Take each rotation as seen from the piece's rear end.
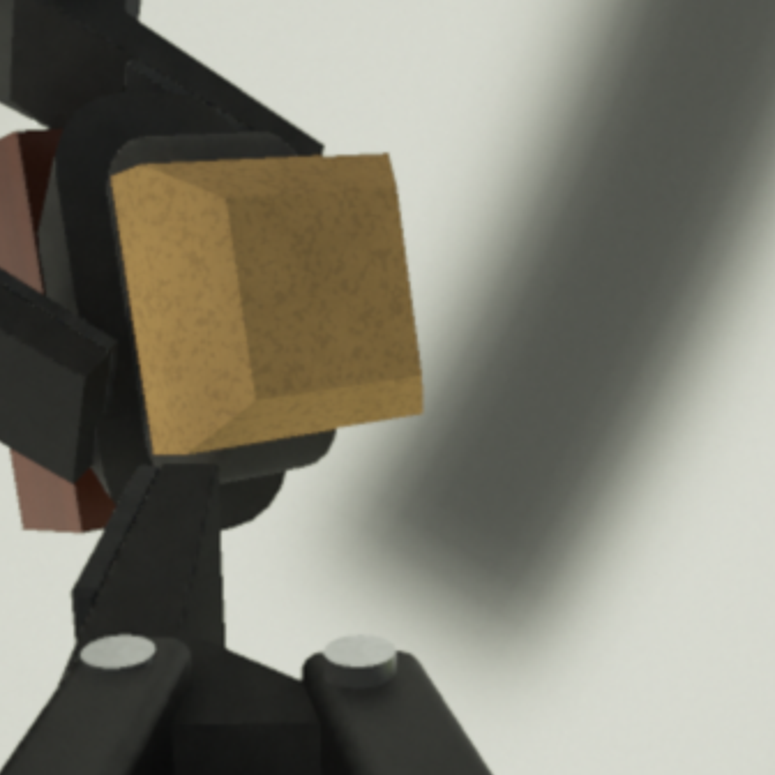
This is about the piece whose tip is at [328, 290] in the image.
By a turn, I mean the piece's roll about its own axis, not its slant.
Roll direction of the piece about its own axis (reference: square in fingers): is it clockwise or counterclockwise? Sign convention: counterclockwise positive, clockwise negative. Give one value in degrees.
32

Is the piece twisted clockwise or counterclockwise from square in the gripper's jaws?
counterclockwise
